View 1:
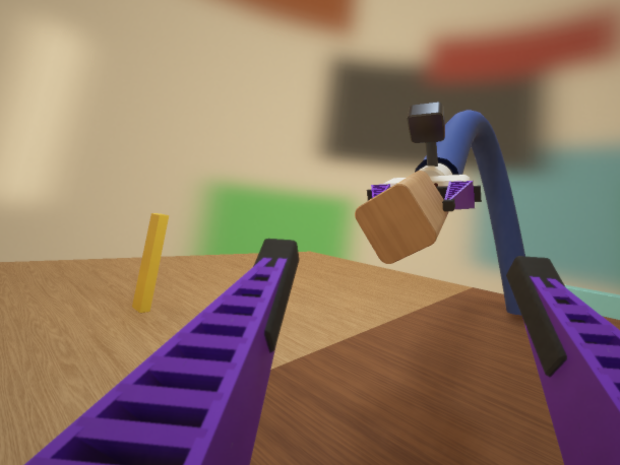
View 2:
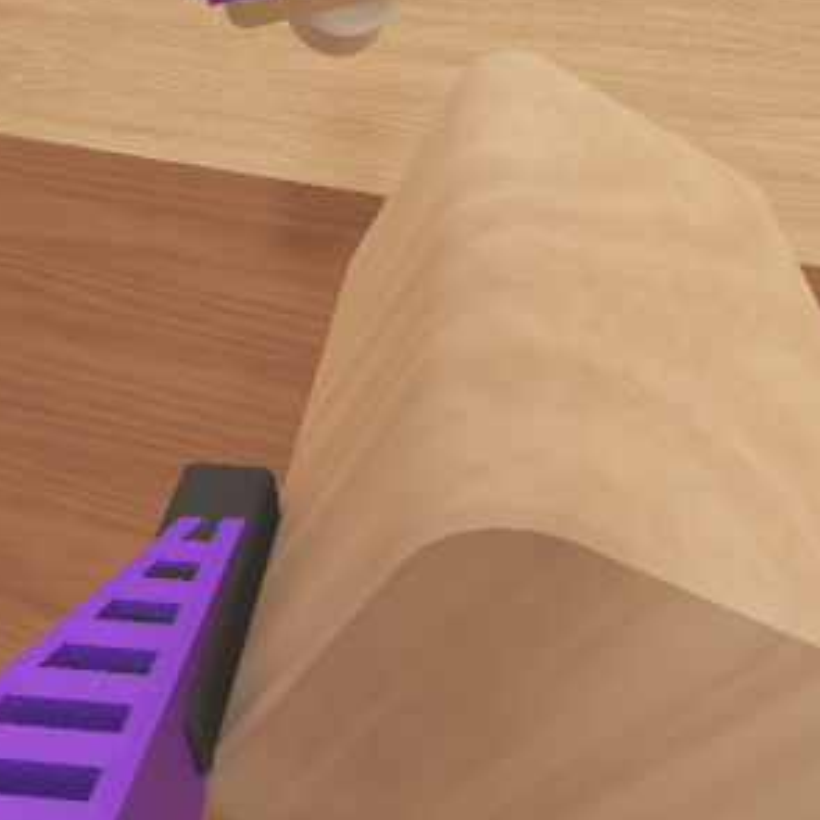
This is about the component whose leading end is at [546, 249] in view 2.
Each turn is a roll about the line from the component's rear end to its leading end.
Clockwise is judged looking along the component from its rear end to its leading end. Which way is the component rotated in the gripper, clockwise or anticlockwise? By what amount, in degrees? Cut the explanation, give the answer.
28 degrees clockwise
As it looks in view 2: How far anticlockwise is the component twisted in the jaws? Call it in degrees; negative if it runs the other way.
-28
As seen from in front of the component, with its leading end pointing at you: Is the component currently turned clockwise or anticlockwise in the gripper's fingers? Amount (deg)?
28 degrees anticlockwise
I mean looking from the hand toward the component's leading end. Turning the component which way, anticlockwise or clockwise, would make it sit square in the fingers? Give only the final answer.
anticlockwise
